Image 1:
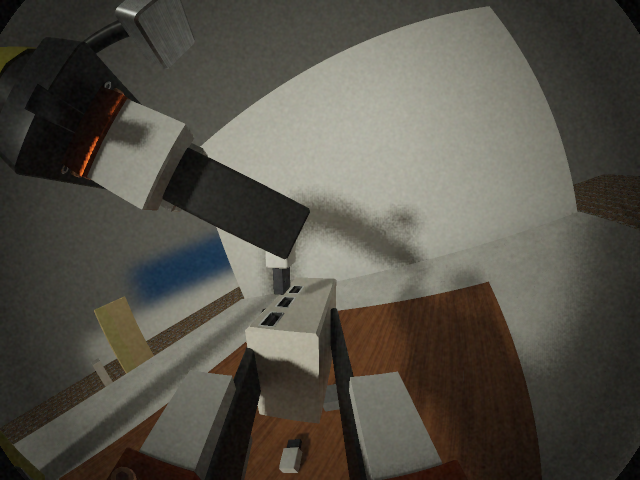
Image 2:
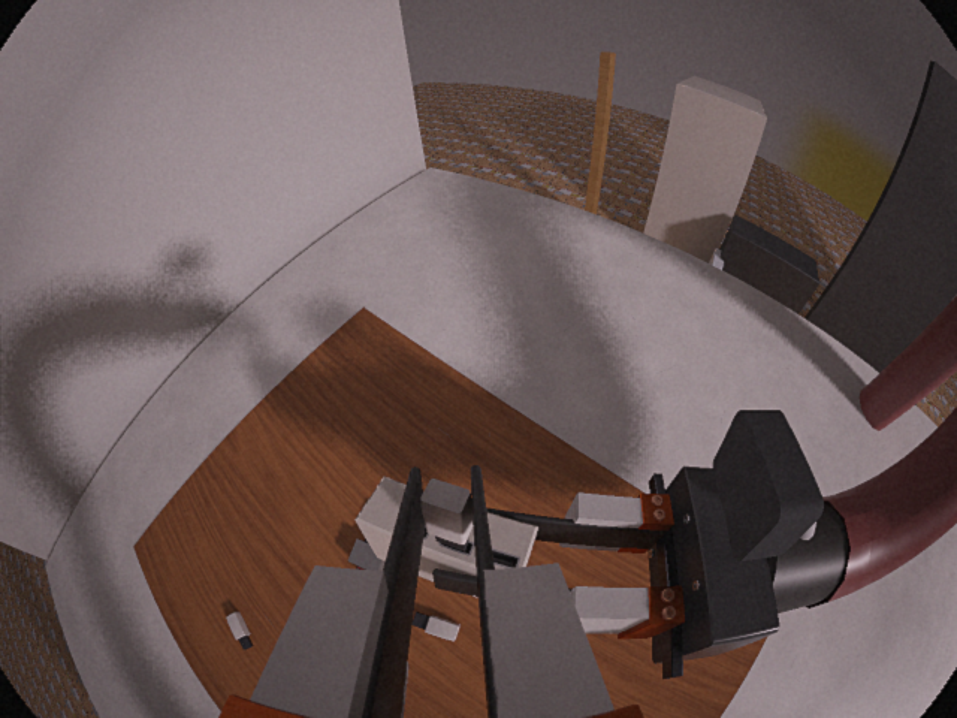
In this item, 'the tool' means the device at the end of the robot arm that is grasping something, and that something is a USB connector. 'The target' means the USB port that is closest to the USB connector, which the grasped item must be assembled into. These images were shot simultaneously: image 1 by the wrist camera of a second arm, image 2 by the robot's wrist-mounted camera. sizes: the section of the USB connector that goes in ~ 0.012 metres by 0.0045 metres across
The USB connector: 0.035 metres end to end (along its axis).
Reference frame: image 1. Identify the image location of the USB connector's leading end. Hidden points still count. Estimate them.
[282, 290]
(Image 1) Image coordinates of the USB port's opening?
[285, 301]
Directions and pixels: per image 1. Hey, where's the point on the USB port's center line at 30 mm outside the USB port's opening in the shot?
[283, 235]
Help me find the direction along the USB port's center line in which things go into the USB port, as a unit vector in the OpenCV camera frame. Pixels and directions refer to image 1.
[0.01, 1.00, 0.10]
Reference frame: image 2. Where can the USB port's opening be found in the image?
[456, 544]
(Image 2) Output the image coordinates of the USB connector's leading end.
[452, 541]
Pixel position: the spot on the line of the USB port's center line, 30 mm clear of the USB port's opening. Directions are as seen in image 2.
[452, 508]
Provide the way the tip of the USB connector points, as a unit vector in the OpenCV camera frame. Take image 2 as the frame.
[0.00, 0.81, 0.59]
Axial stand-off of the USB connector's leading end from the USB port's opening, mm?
5 mm
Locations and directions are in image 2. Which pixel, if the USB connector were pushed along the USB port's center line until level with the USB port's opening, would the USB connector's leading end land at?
[453, 546]
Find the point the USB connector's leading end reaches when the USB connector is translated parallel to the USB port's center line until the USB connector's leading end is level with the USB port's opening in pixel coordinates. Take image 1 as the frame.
[283, 300]
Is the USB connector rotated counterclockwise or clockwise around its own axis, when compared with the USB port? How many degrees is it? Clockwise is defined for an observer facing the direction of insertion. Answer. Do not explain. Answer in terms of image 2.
1 deg counterclockwise
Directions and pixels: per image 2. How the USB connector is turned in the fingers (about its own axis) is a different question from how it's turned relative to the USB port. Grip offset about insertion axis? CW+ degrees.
+23°
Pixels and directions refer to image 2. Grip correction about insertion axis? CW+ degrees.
-23°
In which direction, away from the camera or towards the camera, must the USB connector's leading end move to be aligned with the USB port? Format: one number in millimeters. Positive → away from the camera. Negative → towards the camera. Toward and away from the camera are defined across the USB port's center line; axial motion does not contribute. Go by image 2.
1
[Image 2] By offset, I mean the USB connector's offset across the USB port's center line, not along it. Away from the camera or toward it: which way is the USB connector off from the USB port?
toward
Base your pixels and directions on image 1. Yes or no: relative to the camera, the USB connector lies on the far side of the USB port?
Yes
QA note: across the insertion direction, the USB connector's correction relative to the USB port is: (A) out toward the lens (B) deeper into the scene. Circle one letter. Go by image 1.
A
